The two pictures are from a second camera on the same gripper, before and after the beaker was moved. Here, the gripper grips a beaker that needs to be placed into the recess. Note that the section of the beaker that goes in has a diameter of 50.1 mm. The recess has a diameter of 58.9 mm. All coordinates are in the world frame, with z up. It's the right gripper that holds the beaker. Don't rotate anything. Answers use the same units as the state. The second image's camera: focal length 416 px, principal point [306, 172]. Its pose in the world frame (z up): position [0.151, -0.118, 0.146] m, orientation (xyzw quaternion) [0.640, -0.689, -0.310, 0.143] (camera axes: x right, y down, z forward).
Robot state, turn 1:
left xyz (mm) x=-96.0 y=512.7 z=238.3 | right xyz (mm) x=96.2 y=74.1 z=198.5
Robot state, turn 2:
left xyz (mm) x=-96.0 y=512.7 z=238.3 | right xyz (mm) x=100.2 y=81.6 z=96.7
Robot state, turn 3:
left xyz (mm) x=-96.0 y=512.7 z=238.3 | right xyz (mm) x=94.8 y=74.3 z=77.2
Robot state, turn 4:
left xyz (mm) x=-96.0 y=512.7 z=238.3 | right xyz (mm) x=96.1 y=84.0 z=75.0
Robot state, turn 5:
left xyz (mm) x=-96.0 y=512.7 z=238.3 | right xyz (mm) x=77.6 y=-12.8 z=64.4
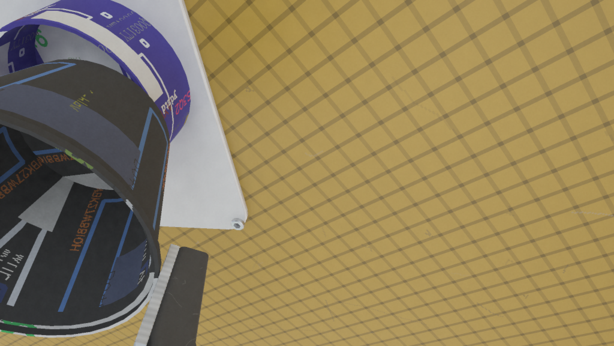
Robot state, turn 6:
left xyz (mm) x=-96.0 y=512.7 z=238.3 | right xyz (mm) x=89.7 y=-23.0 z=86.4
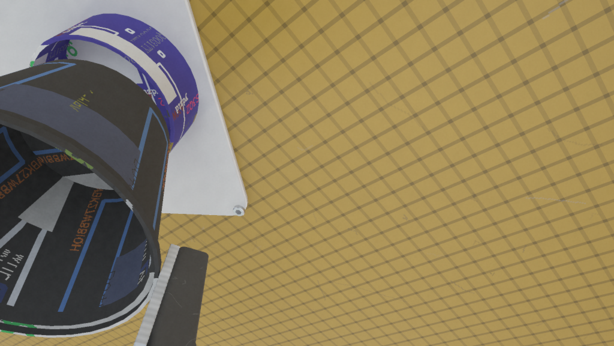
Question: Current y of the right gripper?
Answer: -23.0

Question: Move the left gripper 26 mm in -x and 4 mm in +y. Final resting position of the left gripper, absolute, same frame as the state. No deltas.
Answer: x=-122.0 y=516.7 z=238.3

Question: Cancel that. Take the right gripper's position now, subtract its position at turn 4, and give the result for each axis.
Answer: x=-6.4 y=-107.0 z=11.4
